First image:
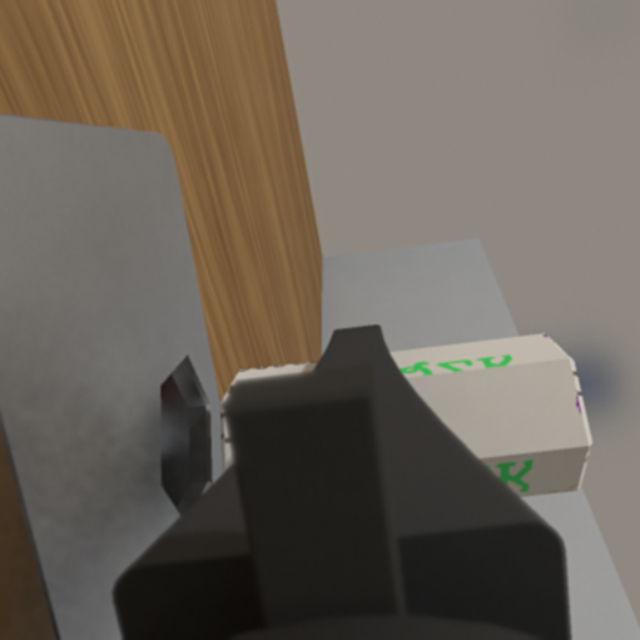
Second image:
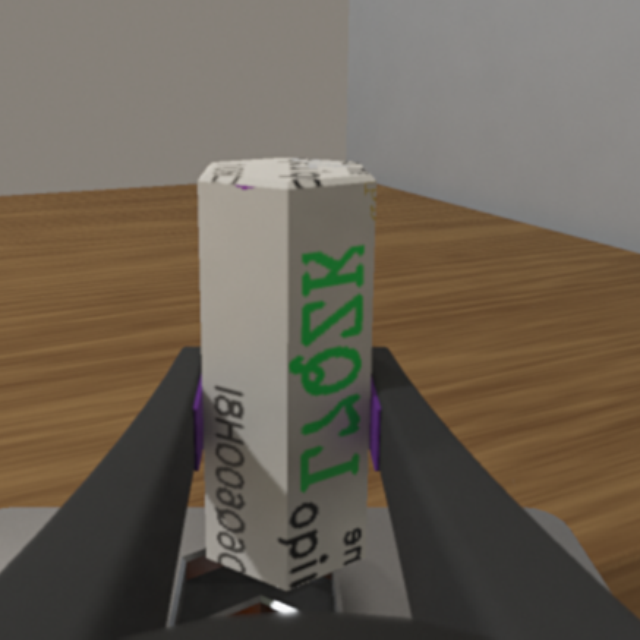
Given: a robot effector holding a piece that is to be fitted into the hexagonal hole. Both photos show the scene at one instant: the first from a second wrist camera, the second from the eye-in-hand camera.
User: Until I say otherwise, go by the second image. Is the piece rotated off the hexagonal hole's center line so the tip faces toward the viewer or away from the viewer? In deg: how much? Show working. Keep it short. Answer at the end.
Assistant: Tip at [285, 532]
50 mm back along its center line: [285, 325]
If it were straight, that would be at [285, 325]
The difference has a component of 0.0 px away from the viewer
At about 1.64 px/mm, that's 0.0 / 1.64 = 0.0 mm
Its back end leans asin(0.0 / 50) = 0° that way
Answer: 0°
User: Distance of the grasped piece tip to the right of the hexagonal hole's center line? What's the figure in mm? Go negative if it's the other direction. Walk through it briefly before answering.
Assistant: Tip at [285, 532], hexagonal hole at [257, 588]
Gap along the axis ≈ 10.3 mm
Pushed straight in, it lands at [285, 572]
Its miss has a component of 27.5 px to the right
Scale that way ≈ 4.38 px/mm
Offset = 27.5 / 4.38 = 6.3 mm
Answer: 6.3
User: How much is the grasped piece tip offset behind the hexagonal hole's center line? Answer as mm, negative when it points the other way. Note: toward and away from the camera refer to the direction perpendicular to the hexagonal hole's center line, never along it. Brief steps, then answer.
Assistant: The second image: tip at [285, 532], hexagonal hole at [257, 588]
The first image: tip at [238, 446], hexagonal hole at [189, 438]
Let g be the gap along the axis, d the offset away from the second image's camera, and s the offset to the right in the second image
s ≈ 6.3 mm
In the second image it looks 11.2 mm out along the axis: 0.77 g + 0.64 d - 0.01 s = 11.2
In the first image it looks 12.1 mm out along the axis: 0.95 g + 0.29 d + 0.14 s = 12.1
Solving: g = 10.2 mm, d = 5.4 mm
Answer: 5.4
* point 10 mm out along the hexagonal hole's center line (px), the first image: [228, 434]
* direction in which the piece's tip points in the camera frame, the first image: [-0.99, 0.12, 0.03]
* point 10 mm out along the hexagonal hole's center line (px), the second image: [257, 549]
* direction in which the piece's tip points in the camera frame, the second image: [0.00, 0.98, 0.20]
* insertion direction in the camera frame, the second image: [0.00, 0.98, 0.20]
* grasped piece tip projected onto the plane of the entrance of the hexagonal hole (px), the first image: [199, 451]
